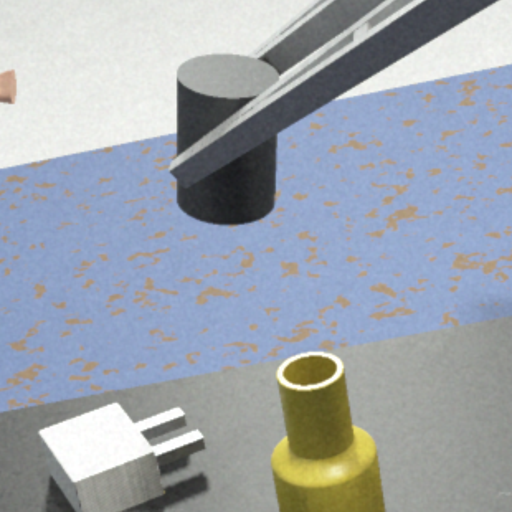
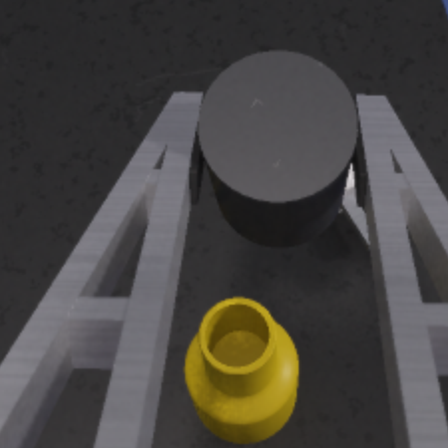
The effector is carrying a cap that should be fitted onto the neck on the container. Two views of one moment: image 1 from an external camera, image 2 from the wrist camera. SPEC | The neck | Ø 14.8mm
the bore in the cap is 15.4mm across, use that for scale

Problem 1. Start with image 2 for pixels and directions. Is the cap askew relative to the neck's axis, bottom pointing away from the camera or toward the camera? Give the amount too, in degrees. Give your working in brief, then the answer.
Bottom at (279, 184)
20 mm back along its center line: (278, 146)
If it were straight, that would be at (280, 122)
The difference has a component of 22.2 px toward the camera
At about 6.41 px/mm, that's 22.2 / 6.41 = 3.5 mm
Its top leans asin(3.5 / 20) = 10° that way, so its bottom points away from the camera
Final answer: 10 deg away
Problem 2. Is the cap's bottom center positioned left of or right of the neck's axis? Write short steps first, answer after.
Bottom at (279, 184), neck at (237, 335)
Gap along the axis ≈ 38.9 mm
Pushed straight on, it lands at (279, 270)
Its miss has a component of 45.3 px right
Scale that way ≈ 5.21 px/mm
Offset = 45.3 / 5.21 = 8.7 mm
Final answer: Right
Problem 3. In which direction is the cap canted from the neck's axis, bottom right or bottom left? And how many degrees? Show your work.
Bottom at (279, 184)
20 mm back along its center line: (278, 146)
If it were straight, that would be at (280, 122)
The difference has a component of 3.4 px left
At about 7.28 px/mm, that's 3.4 / 7.28 = 0.5 mm
Its top leans asin(0.5 / 20) = 1° that way, so its bottom points right
Final answer: 1 deg right
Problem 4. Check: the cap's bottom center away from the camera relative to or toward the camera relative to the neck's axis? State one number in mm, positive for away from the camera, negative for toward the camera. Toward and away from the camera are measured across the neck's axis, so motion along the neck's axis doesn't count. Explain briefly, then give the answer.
Image 2: bottom at (279, 184), neck at (237, 335)
Image 1: bottom at (226, 201), neck at (310, 370)
Let g be the gap along the axis, d the offset away from image 2's camera, and s the offset to the right in image 2
s ≈ 8.7 mm
In image 2 it looks 22.0 mm out along the axis: 0.28 g + 0.96 d - 0.09 s = 22.0
In image 1 it looks 37.8 mm out along the axis: 0.84 g + 0.04 d + 0.55 s = 37.8
Solving: g = 38.7 mm, d = 12.4 mm
Final answer: 12.4
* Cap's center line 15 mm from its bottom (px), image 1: (227, 138)
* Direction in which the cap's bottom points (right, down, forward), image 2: [0.02, 0.31, 0.95]
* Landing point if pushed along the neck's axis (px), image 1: (254, 355)
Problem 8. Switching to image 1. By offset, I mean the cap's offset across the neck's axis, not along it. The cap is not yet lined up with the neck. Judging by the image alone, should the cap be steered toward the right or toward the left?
Toward the right
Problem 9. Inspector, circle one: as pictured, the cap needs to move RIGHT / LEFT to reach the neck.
Right
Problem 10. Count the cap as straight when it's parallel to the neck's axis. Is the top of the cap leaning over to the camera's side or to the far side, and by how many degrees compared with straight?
To the camera's side, 2 degrees.
